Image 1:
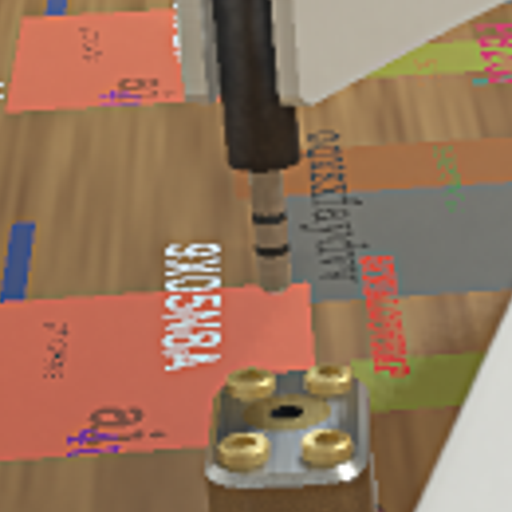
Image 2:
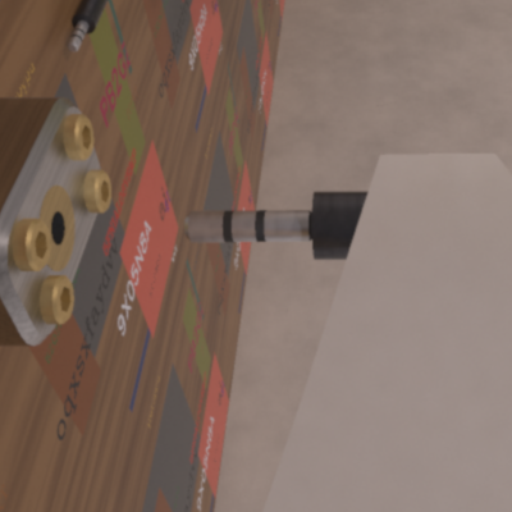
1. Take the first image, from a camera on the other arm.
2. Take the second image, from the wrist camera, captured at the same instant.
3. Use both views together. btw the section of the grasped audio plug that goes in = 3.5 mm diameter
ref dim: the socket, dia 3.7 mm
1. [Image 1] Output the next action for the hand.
It's lined up and straight, so slide it straight in.
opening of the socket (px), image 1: (286, 413)
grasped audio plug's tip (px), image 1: (275, 289)
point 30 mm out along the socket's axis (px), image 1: (262, 141)
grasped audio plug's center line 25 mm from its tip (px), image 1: (254, 54)
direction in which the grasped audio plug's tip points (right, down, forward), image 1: [0.02, 0.86, 0.51]
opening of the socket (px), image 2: (57, 228)
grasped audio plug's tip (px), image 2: (187, 226)
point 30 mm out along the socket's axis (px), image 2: (331, 225)
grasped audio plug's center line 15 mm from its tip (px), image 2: (323, 225)
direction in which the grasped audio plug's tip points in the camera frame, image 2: [-1.00, 0.01, -0.02]
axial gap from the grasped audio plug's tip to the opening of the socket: 14.1 mm
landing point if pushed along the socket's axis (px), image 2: (57, 227)
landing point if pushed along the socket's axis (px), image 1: (286, 413)
